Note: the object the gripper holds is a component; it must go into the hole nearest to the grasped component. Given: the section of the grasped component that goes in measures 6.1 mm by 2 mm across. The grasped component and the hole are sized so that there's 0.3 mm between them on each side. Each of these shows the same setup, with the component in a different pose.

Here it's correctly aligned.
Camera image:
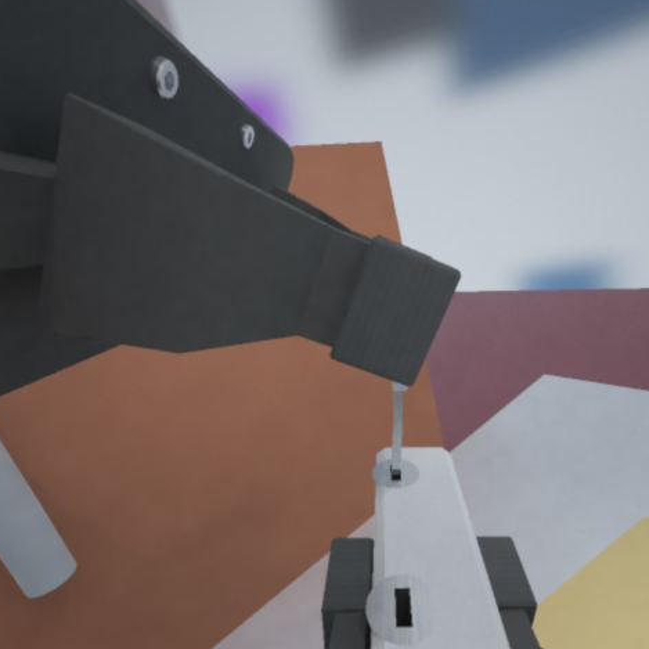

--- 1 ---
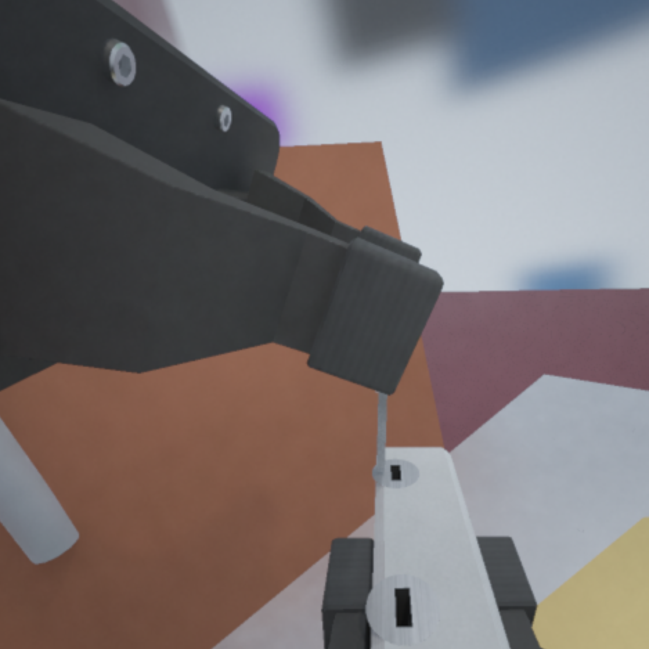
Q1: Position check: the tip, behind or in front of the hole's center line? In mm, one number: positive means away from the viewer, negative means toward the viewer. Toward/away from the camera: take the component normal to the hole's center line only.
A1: 0.1
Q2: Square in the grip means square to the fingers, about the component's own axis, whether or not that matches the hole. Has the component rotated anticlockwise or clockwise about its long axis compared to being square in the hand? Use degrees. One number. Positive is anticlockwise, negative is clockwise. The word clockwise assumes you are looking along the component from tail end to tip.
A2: 0
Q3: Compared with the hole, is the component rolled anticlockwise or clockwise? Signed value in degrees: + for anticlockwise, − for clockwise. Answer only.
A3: 0
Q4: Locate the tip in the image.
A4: (380, 469)
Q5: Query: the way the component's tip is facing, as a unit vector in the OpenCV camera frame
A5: [-0.04, 0.93, 0.36]

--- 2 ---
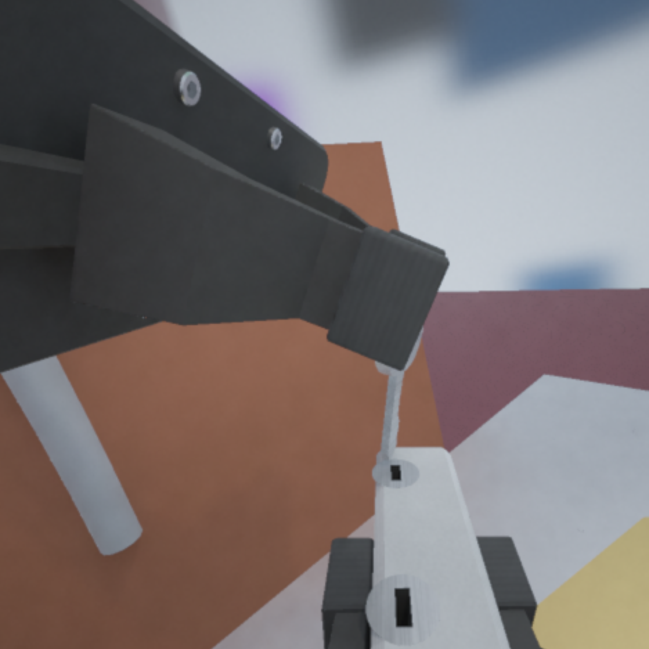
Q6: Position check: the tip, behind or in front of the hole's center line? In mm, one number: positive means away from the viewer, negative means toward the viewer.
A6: 3.1
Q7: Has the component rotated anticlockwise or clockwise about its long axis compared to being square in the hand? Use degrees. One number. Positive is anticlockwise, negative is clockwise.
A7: -15
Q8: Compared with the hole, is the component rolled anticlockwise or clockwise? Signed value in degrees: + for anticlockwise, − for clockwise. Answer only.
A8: -23
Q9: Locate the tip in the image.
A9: (387, 457)
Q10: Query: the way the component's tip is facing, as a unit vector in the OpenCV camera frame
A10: [-0.11, 0.95, 0.29]

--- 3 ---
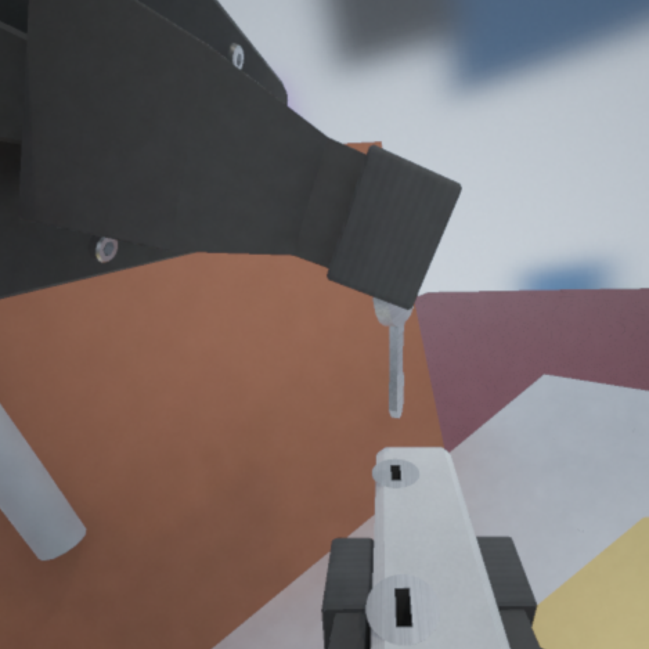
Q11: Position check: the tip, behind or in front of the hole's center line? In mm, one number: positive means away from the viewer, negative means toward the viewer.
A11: 3.2
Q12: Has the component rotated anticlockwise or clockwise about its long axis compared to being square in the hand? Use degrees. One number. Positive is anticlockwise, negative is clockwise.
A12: -19
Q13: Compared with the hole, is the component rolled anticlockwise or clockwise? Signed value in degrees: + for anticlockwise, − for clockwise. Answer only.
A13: -19
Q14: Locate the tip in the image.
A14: (396, 415)
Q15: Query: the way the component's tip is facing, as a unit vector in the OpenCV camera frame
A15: [-0.02, 0.94, 0.34]

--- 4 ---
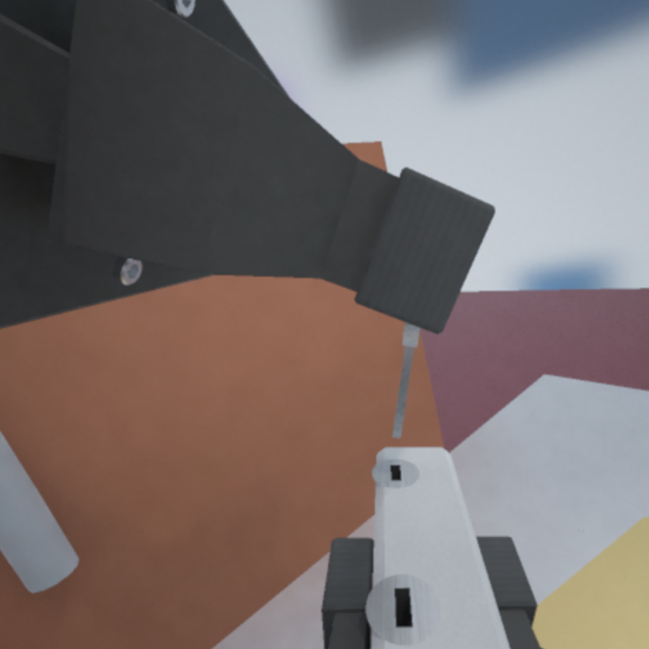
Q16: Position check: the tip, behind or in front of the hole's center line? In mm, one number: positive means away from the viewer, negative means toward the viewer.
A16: 0.0
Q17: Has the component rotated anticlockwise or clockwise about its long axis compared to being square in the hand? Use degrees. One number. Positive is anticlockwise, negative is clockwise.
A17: -7
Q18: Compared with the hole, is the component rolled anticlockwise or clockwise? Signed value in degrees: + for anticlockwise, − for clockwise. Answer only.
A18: -7
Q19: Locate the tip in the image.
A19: (396, 435)
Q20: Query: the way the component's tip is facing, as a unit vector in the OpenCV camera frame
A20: [-0.13, 0.94, 0.32]
